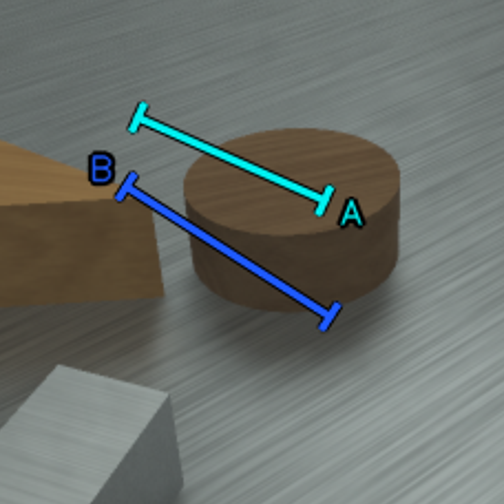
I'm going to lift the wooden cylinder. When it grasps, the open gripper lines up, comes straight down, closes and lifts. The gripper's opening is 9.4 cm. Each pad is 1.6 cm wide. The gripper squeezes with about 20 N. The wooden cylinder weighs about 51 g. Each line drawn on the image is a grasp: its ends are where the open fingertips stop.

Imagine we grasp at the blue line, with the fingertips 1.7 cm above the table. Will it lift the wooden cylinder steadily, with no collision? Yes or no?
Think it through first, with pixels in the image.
Open fingertips: [126, 186] and [329, 316]
Way in: clear.
The fingers overlap it by 0.9 cm from their tips.
They meet a corner or a slope.
That's too steep for friction to hold.
Answer: No
